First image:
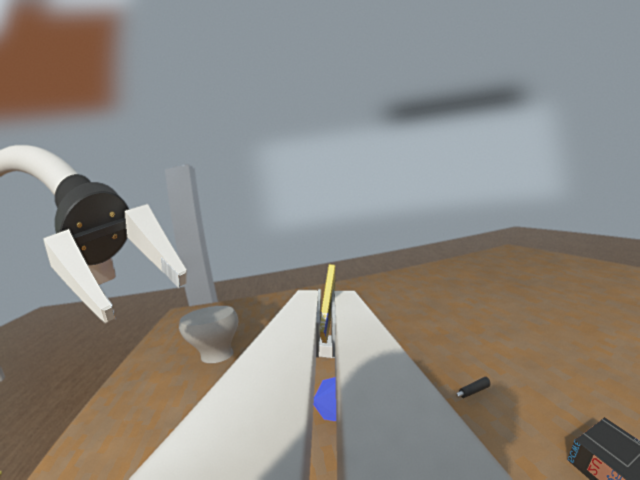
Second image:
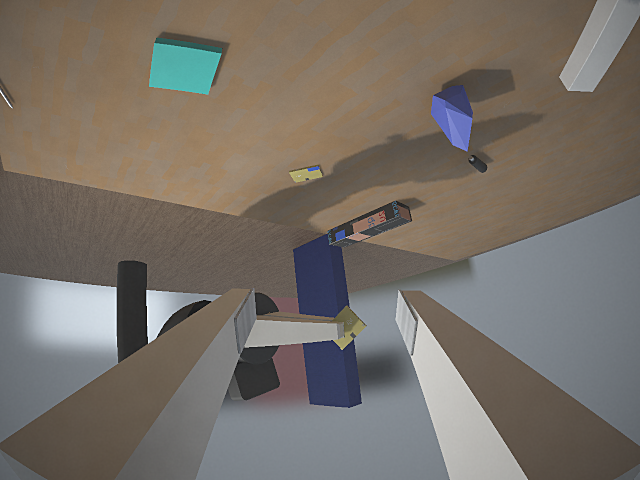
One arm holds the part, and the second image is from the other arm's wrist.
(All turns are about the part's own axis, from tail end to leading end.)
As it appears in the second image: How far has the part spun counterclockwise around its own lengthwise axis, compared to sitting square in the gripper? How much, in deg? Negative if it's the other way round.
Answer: 8.2
